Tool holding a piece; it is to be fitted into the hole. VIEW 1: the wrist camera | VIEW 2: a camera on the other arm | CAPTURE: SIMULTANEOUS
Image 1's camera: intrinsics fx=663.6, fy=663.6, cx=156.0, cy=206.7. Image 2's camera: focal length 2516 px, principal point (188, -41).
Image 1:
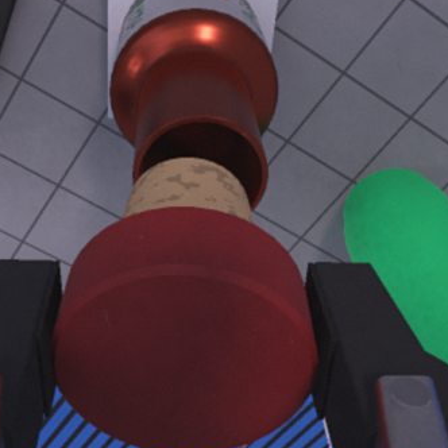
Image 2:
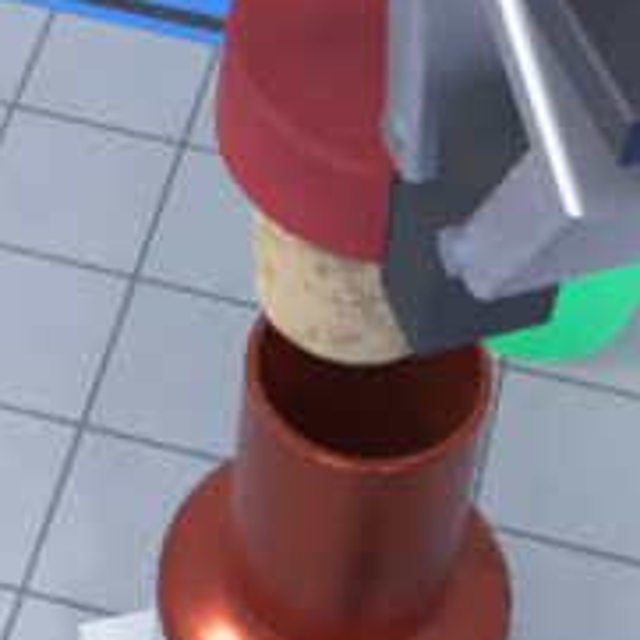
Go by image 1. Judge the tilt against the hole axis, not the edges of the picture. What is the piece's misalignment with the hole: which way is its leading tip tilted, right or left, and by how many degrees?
Right, 3 degrees
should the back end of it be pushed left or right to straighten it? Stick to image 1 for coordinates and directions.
right
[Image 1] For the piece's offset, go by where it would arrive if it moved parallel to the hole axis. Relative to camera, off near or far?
Near
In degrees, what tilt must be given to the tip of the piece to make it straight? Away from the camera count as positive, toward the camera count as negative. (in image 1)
+2°
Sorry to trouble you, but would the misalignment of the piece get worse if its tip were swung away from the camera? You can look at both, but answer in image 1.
No
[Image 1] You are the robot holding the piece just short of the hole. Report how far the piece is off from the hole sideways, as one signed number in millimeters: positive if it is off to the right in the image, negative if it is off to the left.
-3.1 mm
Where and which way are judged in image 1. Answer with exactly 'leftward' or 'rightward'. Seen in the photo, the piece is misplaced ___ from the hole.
leftward
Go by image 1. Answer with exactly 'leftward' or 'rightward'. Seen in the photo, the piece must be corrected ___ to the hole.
rightward
